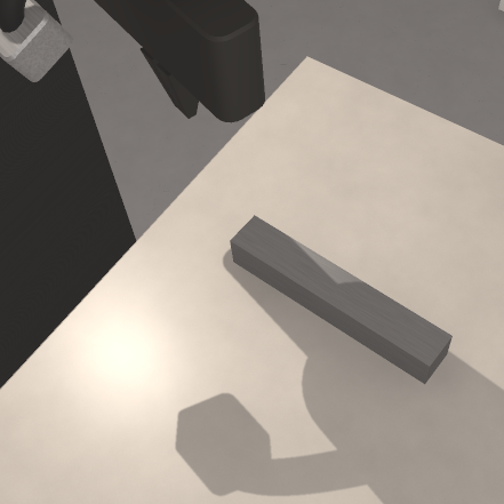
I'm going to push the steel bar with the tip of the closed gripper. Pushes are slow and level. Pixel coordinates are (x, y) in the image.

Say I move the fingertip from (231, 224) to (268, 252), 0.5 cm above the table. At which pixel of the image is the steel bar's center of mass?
(336, 296)

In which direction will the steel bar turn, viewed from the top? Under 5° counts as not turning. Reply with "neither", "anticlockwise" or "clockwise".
neither
